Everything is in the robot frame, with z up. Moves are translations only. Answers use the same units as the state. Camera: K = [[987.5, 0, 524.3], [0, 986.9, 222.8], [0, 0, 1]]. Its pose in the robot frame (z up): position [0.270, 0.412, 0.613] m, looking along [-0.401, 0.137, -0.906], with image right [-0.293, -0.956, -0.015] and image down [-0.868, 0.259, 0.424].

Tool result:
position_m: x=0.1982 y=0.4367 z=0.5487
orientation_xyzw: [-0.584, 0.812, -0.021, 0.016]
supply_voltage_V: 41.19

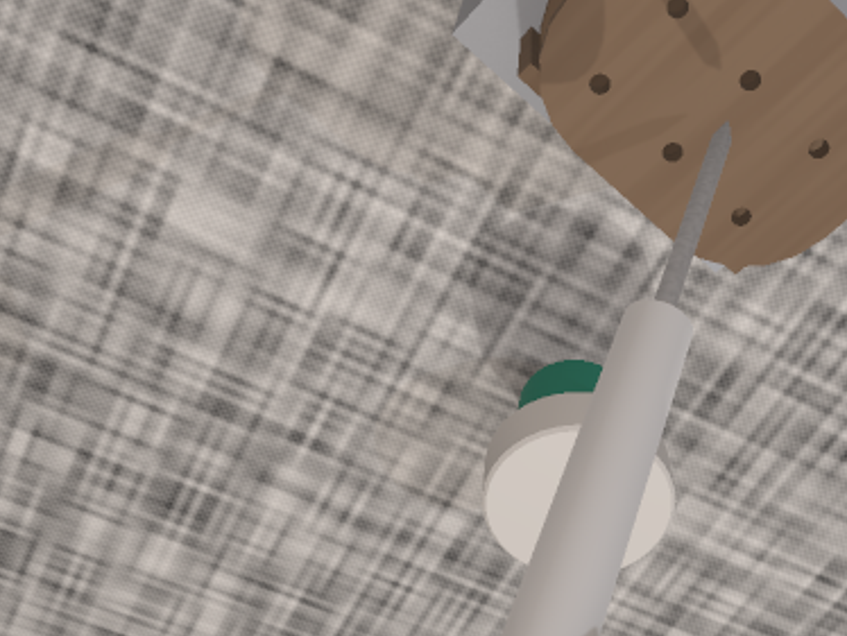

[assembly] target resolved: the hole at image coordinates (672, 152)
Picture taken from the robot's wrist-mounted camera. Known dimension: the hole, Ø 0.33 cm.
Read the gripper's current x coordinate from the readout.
0.1982 m
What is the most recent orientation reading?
[-0.584, 0.812, -0.021, 0.016]
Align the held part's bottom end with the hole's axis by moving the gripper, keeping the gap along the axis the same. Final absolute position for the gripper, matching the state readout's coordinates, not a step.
x=0.1932 y=0.4455 z=0.5487
